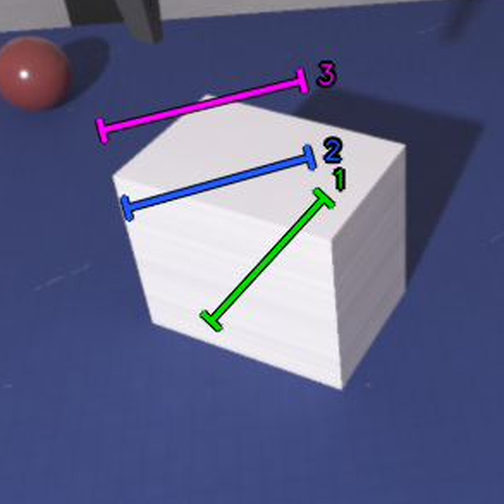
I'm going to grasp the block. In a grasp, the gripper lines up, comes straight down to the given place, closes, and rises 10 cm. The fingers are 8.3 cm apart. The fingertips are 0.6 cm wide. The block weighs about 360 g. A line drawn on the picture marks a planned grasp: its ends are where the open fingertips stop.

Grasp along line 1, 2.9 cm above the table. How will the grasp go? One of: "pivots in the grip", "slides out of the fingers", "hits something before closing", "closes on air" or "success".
success
